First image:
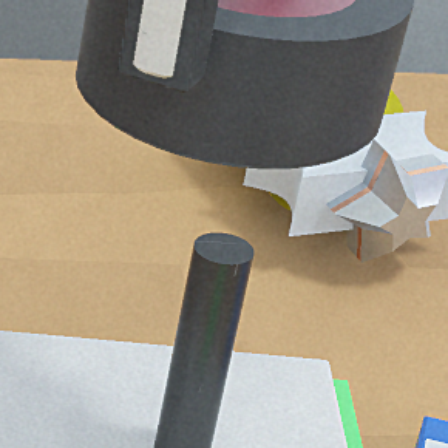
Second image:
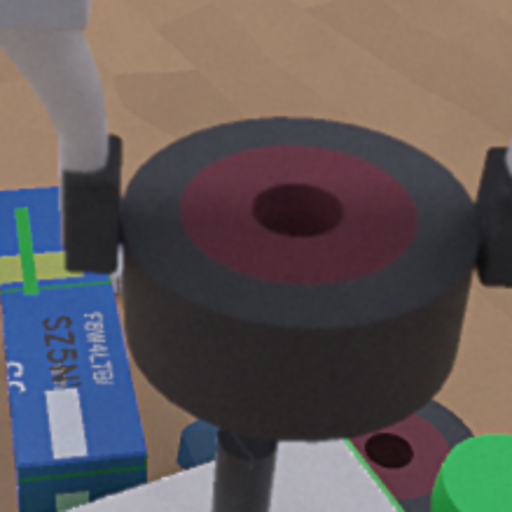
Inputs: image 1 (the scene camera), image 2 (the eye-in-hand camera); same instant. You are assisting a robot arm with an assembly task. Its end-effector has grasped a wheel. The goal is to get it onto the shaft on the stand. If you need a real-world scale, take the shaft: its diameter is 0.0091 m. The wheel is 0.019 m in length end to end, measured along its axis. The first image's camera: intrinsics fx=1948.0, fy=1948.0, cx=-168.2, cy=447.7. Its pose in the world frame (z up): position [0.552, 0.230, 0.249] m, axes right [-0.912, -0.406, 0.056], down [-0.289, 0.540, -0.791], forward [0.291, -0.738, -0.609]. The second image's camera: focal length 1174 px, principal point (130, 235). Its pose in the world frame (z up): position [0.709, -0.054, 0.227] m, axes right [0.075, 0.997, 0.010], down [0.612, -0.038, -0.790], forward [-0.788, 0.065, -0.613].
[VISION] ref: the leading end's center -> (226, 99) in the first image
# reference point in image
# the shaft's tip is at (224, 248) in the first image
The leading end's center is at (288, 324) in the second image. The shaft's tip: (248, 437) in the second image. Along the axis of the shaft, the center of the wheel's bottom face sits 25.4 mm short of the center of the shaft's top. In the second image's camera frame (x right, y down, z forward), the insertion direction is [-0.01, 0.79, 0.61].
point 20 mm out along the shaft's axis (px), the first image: (248, 130)
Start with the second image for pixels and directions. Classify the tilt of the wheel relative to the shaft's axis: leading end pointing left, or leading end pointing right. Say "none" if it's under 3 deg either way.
none
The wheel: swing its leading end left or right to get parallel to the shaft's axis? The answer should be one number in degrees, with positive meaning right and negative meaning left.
-2.0
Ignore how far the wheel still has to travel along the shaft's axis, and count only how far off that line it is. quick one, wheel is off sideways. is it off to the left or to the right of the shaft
to the right
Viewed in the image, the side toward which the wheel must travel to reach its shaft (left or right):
Left
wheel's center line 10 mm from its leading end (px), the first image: (240, 33)
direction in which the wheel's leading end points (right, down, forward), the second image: [0.02, 0.79, 0.61]
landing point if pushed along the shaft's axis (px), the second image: (272, 454)
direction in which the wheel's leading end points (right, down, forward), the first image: [-0.08, 0.81, 0.59]
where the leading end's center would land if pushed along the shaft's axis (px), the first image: (195, 251)
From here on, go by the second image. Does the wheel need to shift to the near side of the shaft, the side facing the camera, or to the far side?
far
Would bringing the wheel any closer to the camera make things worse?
Yes
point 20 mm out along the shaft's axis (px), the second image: (258, 337)
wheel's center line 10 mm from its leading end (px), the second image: (293, 265)
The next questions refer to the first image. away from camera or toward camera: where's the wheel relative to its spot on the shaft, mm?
toward camera, 2 mm
